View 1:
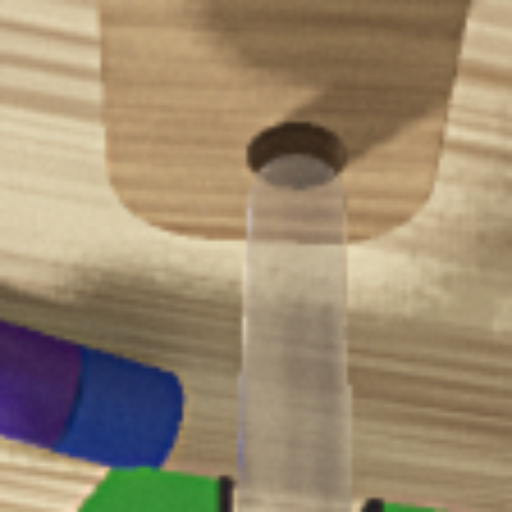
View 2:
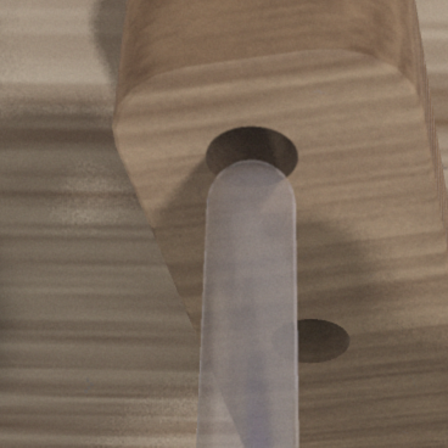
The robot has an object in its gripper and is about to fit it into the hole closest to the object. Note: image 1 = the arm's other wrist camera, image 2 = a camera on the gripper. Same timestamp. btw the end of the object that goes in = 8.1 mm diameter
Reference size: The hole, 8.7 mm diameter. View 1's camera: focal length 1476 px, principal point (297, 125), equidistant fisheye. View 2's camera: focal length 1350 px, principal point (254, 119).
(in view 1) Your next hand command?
It's lined up and straight, so slide it straight in.
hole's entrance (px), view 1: (296, 156)
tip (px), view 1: (297, 167)
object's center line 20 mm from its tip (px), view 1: (295, 365)
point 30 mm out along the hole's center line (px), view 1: (293, 463)
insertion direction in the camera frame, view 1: [0.01, -0.73, 0.68]
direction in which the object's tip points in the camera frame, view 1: [0.01, -0.73, 0.68]
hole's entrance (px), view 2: (252, 157)
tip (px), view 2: (251, 171)
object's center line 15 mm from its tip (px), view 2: (249, 305)
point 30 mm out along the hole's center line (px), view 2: (246, 445)
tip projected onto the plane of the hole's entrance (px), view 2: (251, 159)
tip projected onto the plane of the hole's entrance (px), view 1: (297, 154)
